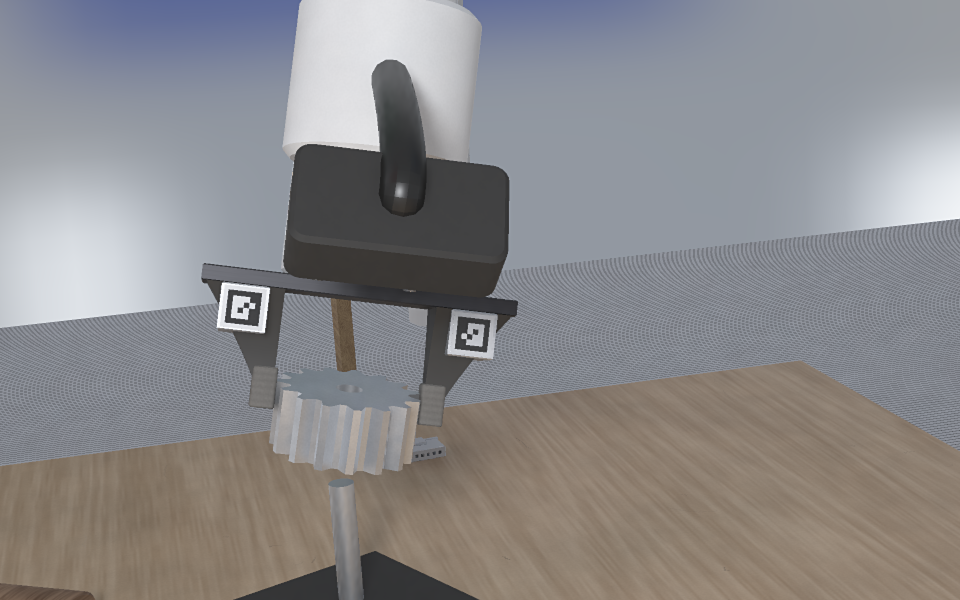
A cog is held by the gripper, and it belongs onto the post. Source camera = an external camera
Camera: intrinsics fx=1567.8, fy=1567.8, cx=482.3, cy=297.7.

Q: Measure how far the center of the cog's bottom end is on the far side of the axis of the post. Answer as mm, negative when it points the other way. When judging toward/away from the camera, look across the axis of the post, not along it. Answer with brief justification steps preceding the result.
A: Leading end at (340,450), post at (341,482)
Gap along the axis ≈ 14.4 mm
Pushed straight on, it lands at (344,486)
Its miss has a component of 4.3 px closer to the camera
Scale that way ≈ 0.89 px/mm
Offset = 4.3 / 0.89 = 4.8 mm
Final answer: -4.8
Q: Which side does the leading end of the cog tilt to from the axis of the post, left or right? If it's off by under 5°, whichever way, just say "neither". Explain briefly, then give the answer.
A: Leading end at (340,450)
20 mm back along its center line: (348,398)
If it were straight, that would be at (336,398)
The difference has a component of 11.7 px right
At about 2.73 px/mm, that's 11.7 / 2.73 = 4.3 mm
Its upper end leans asin(4.3 / 20) = 12° that way, so its leading end points left
Final answer: Left
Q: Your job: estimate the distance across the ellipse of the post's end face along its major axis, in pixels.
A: 25 px
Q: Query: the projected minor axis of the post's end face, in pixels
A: 8 px
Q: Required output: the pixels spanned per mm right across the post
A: 2.7
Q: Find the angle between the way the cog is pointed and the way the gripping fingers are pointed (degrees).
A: 16°
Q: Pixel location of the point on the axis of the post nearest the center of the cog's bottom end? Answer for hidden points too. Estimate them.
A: (337,446)
